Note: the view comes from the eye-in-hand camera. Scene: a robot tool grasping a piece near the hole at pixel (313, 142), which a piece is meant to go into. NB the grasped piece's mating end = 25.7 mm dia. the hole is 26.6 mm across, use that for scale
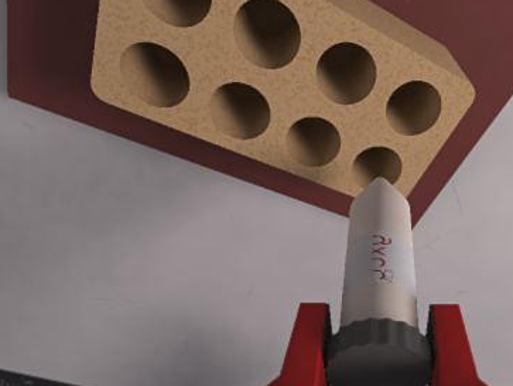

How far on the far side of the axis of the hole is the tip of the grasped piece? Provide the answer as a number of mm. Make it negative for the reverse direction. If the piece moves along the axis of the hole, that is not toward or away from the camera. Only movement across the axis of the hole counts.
13
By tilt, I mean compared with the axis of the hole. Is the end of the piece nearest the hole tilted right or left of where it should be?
right
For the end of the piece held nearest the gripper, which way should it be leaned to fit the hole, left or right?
right
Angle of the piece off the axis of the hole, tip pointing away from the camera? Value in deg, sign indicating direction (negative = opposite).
2
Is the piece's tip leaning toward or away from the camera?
It's leaning away from the camera.
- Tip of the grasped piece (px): (380, 183)
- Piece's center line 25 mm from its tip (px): (380, 215)
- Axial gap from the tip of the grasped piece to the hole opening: 23 mm
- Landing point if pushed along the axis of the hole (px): (374, 157)
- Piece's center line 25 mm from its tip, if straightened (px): (388, 216)
